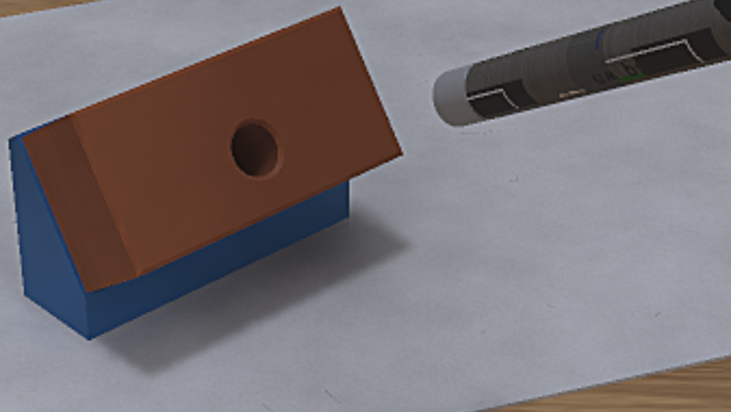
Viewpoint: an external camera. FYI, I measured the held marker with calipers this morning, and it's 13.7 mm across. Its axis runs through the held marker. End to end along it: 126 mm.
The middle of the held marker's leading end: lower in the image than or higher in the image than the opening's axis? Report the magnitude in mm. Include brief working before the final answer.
Leading end at [452, 99], opening at [257, 149]
Gap along the axis ≈ 85.6 mm
Pushed straight in, it lands at [258, 170]
Its miss has a component of 19.9 px toward the bottom of the picture
Scale that way ≈ 3.6 px/mm
Offset = 19.9 / 3.6 = 5.5 mm
Answer: 5.5 mm lower
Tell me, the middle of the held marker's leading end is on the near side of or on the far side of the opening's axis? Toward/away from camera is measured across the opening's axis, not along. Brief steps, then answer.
Leading end at [452, 99], opening at [257, 149]
Gap along the axis ≈ 85.6 mm
Pushed straight in, it lands at [258, 170]
Its miss has a component of 5.7 px to the near side
Scale that way ≈ 2.98 px/mm
Offset = 5.7 / 2.98 = 1.9 mm
Answer: near side
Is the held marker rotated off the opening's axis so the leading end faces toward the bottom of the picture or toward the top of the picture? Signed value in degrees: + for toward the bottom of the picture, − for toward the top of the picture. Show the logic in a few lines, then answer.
Leading end at [452, 99]
50 mm back along its center line: [606, 57]
If it were straight, that would be at [600, 45]
The difference has a component of 13.6 px toward the bottom of the picture
At about 4.7 px/mm, that's 13.6 / 4.7 = 2.9 mm
Its back end leans asin(2.9 / 50) = 3° that way, so its leading end points toward the top of the picture
Answer: -3
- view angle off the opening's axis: 35°
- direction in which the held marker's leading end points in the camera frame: [-0.46, 0.14, 0.87]
